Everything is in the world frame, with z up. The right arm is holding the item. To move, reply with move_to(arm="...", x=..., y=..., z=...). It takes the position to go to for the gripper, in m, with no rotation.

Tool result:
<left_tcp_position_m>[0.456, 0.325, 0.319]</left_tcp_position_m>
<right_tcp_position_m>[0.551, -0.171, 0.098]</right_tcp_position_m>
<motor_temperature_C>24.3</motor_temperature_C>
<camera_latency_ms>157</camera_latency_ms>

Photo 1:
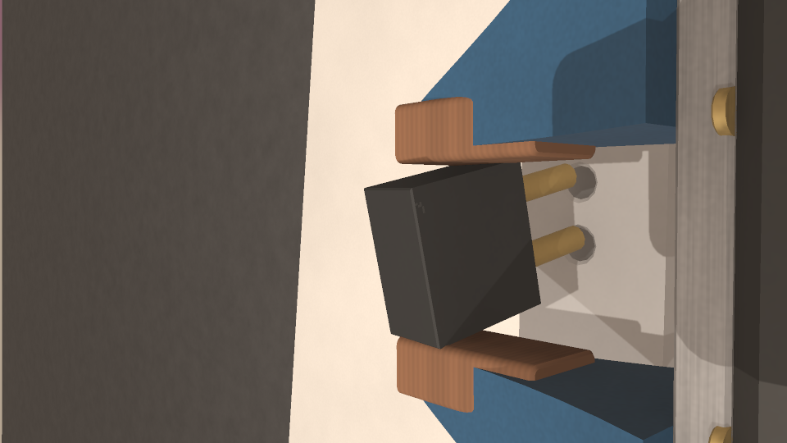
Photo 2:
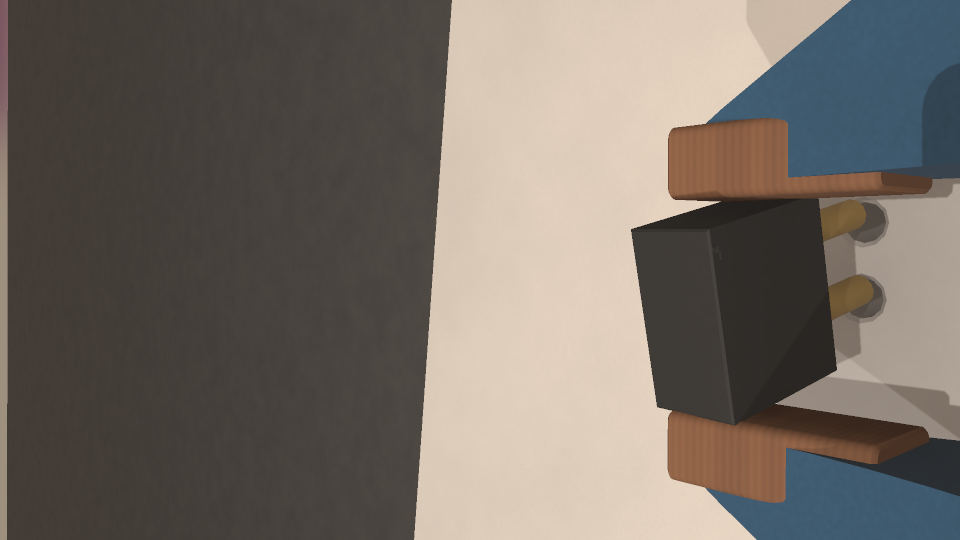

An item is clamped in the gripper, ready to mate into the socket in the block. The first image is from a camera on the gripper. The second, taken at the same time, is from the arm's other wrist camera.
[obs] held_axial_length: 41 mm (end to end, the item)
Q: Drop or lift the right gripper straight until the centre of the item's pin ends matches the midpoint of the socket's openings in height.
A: move_to(arm="right", x=0.551, y=-0.171, z=0.095)
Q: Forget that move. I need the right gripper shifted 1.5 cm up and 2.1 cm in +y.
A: move_to(arm="right", x=0.551, y=-0.150, z=0.113)
